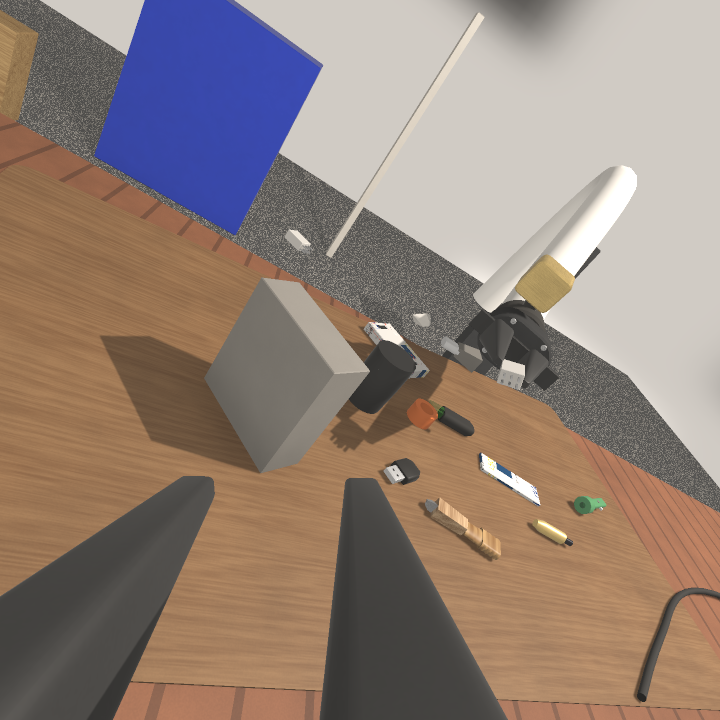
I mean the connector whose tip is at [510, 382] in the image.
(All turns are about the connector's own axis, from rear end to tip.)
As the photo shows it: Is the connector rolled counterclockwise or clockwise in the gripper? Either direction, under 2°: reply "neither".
counterclockwise
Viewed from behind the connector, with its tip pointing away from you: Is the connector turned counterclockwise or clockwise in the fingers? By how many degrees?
26° clockwise
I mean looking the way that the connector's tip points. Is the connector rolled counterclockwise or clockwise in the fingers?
clockwise
